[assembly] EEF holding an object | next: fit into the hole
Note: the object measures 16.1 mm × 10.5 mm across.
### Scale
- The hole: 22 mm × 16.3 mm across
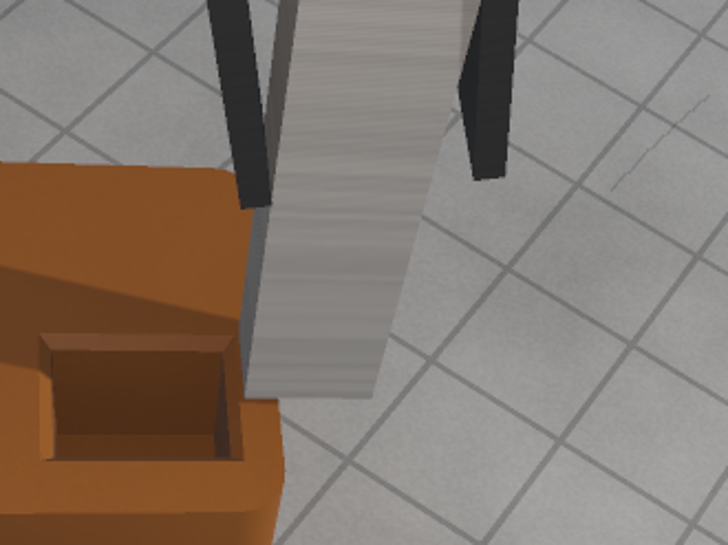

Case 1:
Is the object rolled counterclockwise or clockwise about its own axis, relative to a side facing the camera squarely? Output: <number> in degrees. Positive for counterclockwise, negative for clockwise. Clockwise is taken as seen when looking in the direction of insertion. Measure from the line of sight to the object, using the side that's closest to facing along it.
+14

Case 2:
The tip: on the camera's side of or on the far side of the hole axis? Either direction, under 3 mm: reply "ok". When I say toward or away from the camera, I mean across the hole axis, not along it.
far side

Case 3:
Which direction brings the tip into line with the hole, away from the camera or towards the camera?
towards
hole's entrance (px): [140, 396]
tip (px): [304, 366]
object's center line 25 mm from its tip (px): [332, 221]
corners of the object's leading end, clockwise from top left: [238, 331], [362, 333], [371, 400], [244, 399]
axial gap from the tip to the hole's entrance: 2.7 mm
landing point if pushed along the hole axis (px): [301, 379]
